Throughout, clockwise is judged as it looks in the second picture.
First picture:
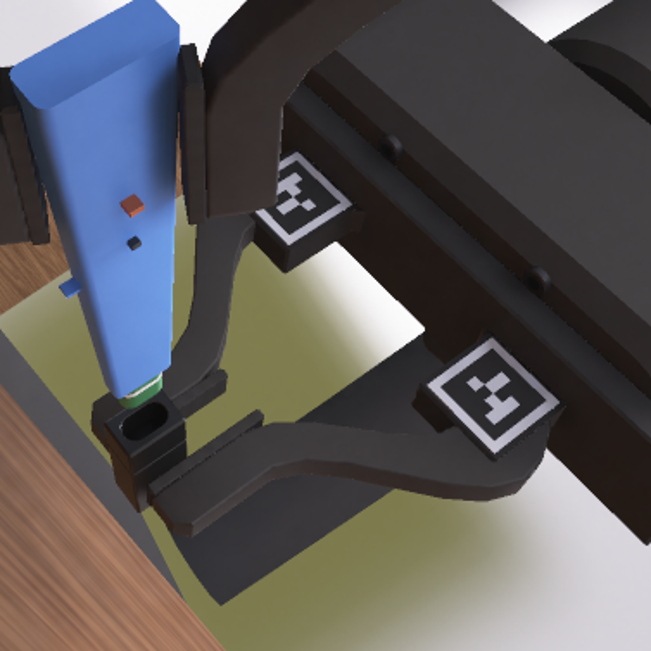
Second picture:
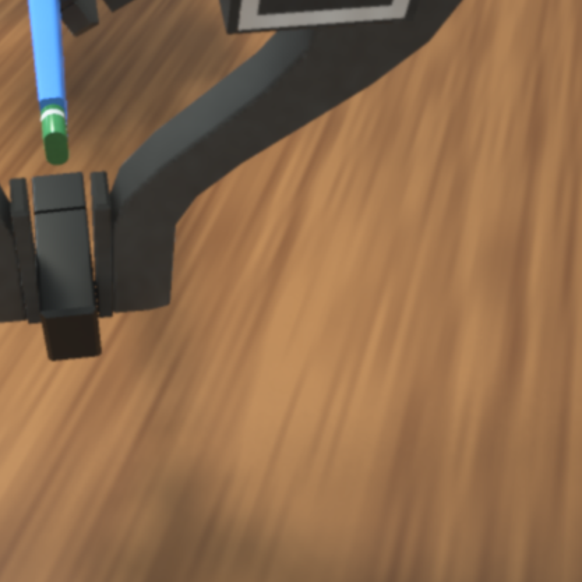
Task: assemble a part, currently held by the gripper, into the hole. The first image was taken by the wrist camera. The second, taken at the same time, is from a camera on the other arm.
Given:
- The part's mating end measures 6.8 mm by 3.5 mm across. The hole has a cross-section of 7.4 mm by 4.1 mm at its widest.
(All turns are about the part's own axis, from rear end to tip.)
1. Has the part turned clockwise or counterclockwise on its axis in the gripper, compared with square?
Clockwise
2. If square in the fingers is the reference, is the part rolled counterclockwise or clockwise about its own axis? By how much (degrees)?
Clockwise, 28 degrees
